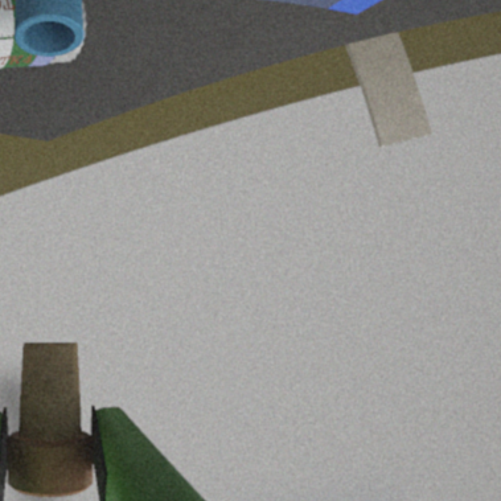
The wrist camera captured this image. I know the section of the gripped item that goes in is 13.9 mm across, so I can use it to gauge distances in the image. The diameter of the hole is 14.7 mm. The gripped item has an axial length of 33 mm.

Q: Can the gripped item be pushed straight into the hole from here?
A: Yes. It's lined up and straight, so guide it straight in.
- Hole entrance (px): (49, 37)
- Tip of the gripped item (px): (50, 342)
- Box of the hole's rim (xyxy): [22, 21, 75, 52]
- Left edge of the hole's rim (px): (22, 38)
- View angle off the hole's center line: 51.1°
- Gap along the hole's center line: 81.9 mm
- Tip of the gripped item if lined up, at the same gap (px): (50, 342)
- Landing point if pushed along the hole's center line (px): (48, 38)
